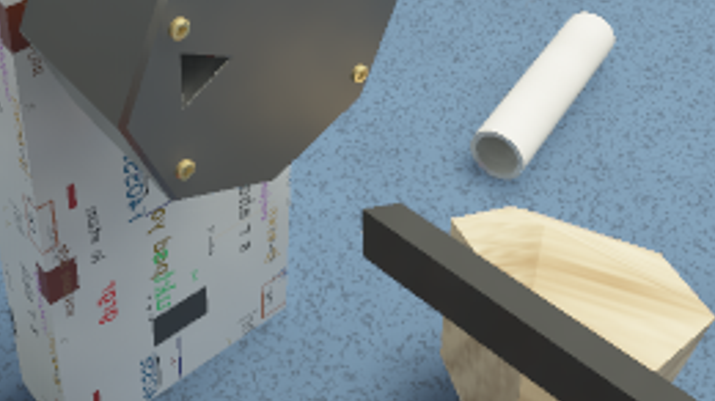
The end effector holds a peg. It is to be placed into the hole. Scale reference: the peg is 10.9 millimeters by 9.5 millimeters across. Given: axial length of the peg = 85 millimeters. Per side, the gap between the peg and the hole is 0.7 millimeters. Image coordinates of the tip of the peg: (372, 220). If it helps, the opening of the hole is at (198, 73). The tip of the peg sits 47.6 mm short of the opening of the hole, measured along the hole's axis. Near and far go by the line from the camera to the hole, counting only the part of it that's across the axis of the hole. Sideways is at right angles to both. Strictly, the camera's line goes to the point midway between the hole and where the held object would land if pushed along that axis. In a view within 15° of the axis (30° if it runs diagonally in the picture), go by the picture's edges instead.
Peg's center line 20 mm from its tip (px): (470, 288)
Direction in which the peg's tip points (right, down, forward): [-0.68, -0.34, 0.66]
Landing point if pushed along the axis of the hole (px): (201, 74)
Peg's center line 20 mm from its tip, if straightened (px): (464, 299)
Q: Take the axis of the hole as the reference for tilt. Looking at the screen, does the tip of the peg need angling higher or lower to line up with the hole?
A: Higher
